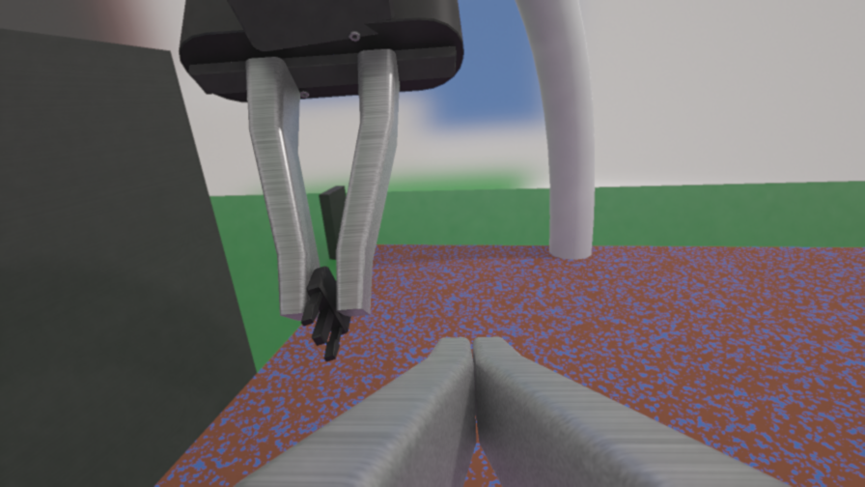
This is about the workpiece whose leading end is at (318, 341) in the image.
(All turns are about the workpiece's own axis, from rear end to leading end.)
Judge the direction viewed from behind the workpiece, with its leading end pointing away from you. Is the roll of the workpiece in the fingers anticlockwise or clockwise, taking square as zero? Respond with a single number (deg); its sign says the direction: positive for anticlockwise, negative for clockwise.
-16
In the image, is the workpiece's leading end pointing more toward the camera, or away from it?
toward
